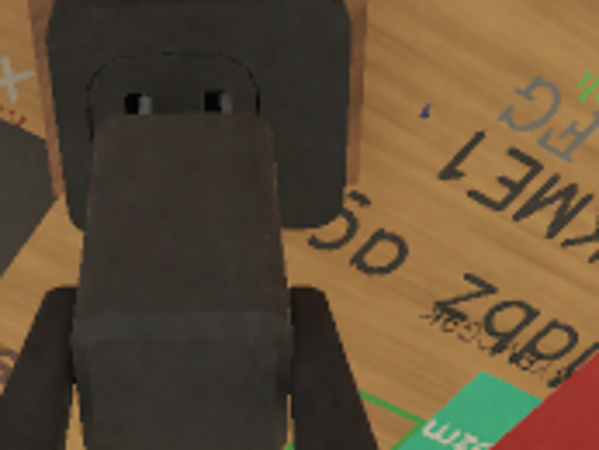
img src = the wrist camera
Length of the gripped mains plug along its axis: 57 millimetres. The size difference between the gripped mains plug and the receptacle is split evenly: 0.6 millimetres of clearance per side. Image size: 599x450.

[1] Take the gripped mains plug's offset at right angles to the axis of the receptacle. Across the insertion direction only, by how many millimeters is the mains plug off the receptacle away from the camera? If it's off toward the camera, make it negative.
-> -2 mm

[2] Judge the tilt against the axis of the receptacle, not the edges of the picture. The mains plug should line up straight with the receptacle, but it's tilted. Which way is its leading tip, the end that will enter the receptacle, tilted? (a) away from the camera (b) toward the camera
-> b

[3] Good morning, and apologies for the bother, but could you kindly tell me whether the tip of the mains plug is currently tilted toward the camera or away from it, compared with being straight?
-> Toward

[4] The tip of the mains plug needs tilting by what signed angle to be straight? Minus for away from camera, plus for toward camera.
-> -3°

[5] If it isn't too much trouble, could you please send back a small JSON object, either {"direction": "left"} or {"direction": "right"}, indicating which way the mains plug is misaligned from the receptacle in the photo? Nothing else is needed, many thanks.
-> {"direction": "right"}

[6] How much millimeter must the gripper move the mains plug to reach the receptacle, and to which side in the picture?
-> 2 mm to the left

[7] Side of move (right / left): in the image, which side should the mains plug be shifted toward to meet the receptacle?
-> Left
